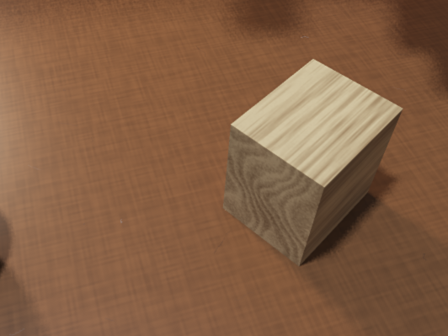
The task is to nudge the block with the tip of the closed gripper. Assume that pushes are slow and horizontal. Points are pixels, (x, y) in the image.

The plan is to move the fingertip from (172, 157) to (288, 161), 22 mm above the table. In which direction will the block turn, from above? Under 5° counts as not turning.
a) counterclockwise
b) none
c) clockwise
a
